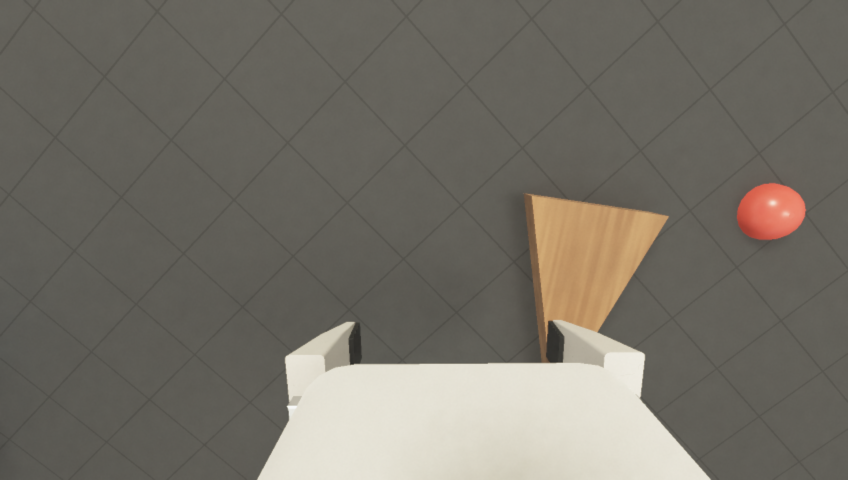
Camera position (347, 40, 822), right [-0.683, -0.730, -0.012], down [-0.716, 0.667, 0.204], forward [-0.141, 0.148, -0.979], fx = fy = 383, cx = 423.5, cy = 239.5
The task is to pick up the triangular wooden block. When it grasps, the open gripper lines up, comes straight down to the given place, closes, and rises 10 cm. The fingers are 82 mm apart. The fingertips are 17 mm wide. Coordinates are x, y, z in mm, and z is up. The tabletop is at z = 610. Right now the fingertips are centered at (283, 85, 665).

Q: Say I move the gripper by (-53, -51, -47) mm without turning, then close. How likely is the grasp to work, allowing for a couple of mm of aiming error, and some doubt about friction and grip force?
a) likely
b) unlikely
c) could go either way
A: a

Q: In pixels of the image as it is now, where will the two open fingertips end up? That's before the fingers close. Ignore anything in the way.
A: (505, 309) and (652, 308)

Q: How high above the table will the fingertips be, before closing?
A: 8 mm

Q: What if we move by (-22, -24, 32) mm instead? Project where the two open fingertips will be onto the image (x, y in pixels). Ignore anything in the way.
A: (435, 381) and (664, 379)

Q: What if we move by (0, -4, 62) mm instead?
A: (333, 431) and (625, 430)
